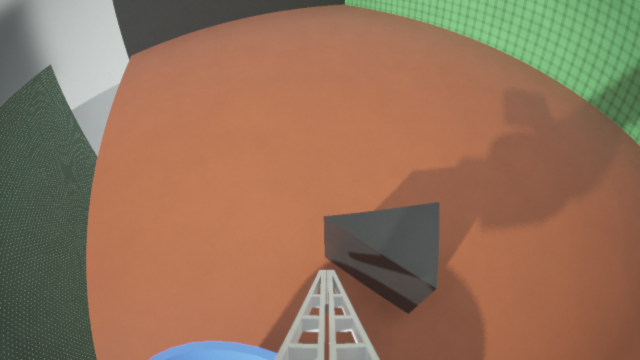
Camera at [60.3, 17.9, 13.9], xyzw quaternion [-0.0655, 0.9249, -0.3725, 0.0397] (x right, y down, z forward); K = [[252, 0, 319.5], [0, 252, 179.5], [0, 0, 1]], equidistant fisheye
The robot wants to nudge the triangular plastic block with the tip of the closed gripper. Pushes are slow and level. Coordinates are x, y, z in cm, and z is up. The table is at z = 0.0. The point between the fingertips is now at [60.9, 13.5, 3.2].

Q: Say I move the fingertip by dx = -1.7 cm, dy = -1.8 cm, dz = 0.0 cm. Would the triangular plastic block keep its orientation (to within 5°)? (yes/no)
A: no

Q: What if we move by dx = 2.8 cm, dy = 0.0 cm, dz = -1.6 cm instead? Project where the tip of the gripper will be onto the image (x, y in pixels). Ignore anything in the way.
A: [272, 277]

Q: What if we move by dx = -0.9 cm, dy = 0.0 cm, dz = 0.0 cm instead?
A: [346, 276]

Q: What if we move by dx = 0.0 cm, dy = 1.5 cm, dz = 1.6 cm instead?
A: [321, 294]
